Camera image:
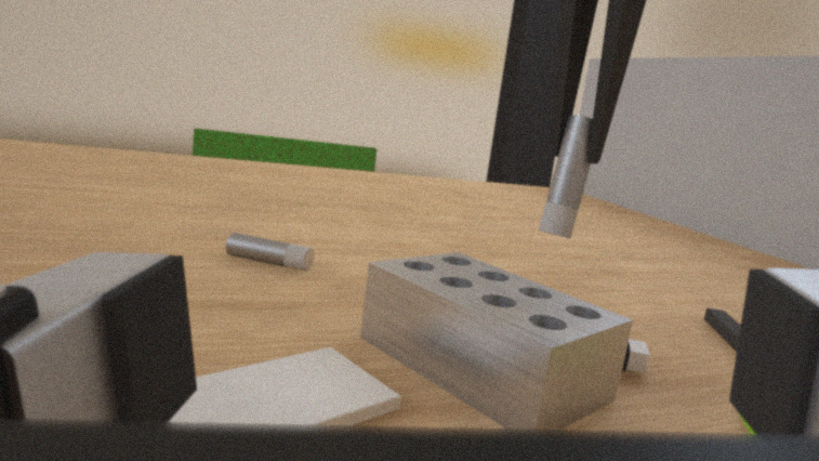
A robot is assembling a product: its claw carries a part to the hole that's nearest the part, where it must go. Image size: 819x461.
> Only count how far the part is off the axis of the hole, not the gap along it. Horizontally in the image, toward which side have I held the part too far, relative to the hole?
The right.

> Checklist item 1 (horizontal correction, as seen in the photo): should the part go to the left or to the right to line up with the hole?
Left

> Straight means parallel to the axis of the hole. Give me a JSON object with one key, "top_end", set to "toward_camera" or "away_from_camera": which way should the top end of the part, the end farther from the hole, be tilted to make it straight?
{"top_end": "toward_camera"}

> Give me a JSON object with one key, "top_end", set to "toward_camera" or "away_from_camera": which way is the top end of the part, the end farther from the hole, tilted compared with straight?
{"top_end": "away_from_camera"}

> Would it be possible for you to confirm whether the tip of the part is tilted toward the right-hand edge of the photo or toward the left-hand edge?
It is tilted toward the left-hand edge.

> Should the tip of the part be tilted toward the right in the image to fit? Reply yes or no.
yes
